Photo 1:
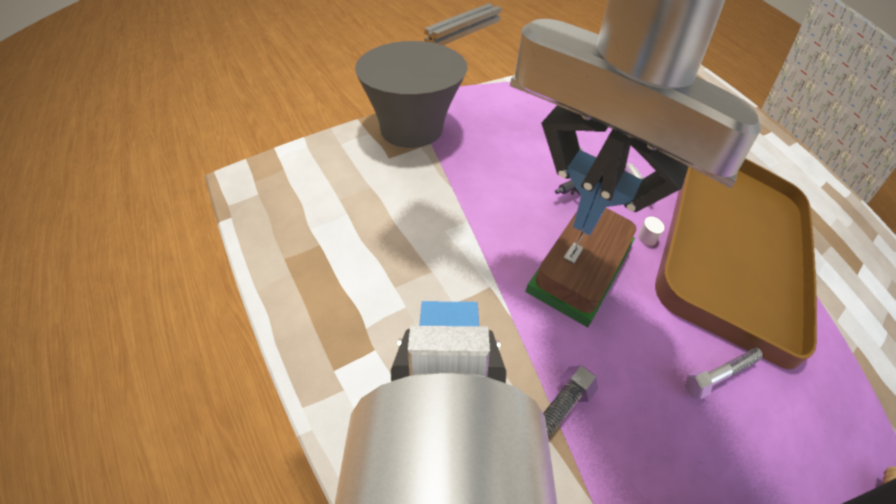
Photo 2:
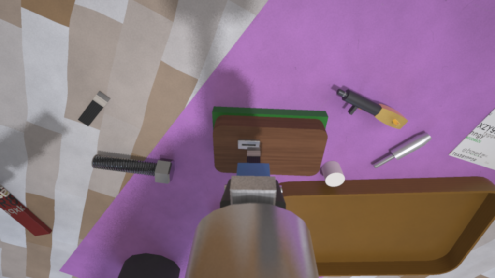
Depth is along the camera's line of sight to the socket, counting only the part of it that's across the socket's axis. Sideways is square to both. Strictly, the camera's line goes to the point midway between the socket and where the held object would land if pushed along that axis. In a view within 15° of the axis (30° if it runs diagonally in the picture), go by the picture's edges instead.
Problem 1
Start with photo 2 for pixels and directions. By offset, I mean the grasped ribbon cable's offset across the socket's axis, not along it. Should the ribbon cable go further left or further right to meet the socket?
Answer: left

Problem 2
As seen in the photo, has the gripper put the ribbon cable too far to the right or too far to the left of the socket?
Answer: It has put it too far to the right.
